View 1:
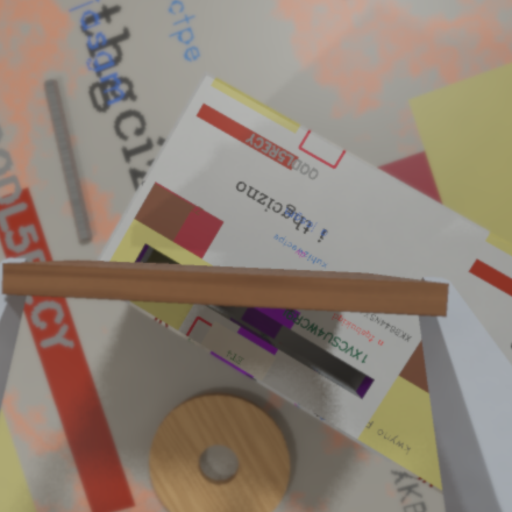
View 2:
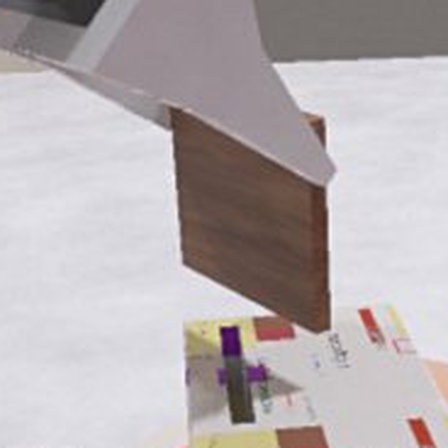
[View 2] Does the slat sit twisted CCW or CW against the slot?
It sits twisted 28° CCW.
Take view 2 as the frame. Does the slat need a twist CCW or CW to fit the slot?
It needs a 28° twist CW.
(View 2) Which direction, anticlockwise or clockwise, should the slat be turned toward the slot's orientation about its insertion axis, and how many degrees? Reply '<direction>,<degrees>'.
clockwise,28
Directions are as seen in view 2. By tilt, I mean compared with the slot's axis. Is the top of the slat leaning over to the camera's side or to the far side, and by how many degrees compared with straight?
To the camera's side, 2 degrees.
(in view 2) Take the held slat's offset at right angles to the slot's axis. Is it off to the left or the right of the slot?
right
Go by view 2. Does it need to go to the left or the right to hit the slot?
left
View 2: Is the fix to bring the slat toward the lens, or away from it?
Toward the lens, 10.5 mm.
